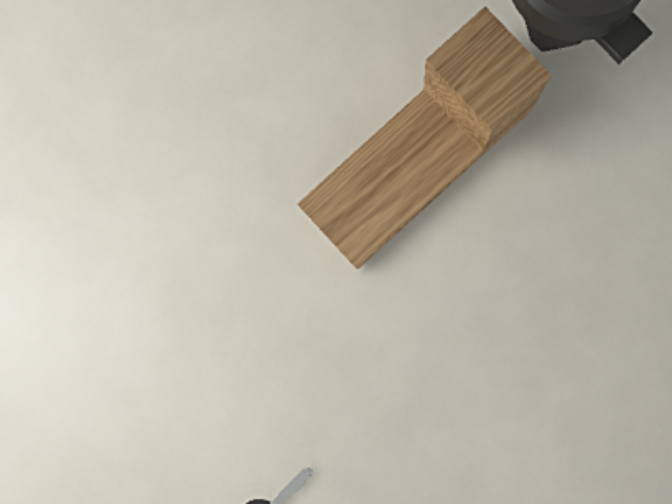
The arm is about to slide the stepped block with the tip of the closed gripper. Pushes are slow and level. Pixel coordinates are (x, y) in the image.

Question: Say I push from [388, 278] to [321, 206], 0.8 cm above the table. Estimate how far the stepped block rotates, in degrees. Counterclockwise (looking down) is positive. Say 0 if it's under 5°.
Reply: -25
